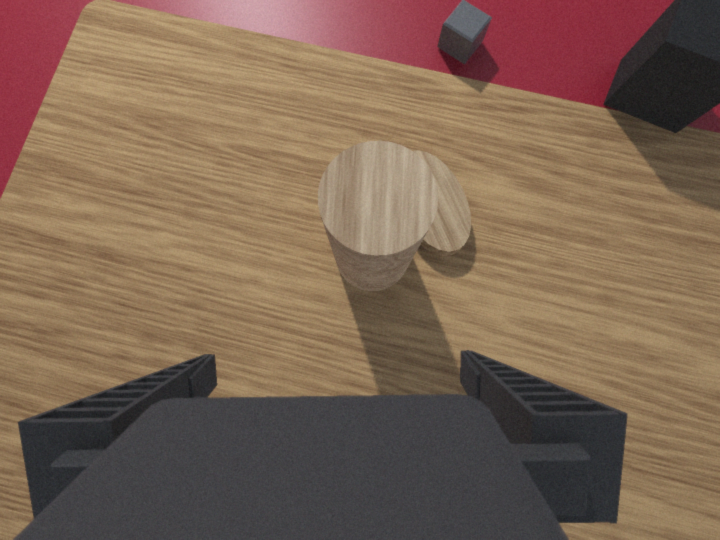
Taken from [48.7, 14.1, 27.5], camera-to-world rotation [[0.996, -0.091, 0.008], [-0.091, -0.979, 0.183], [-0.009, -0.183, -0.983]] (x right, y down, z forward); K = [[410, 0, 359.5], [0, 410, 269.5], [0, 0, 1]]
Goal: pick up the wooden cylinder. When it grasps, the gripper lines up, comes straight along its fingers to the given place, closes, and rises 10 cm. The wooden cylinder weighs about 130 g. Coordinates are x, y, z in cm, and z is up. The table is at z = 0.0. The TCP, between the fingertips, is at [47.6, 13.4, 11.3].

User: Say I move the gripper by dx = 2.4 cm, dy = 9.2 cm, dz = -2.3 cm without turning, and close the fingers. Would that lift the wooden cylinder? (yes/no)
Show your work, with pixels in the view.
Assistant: Open fingertips: [277, 168] and [472, 164]
Their height above the table: 9.0 cm
Way in: clear.
The fingers overlap it by 2.5 cm from their tips.
Width at the pads: 4.6 cm
Once gripped, the pads press on it about 10° from head-on.
Weight: about 130 g
Center of mass: [374, 232]
The pads can hold that.
Answer: yes
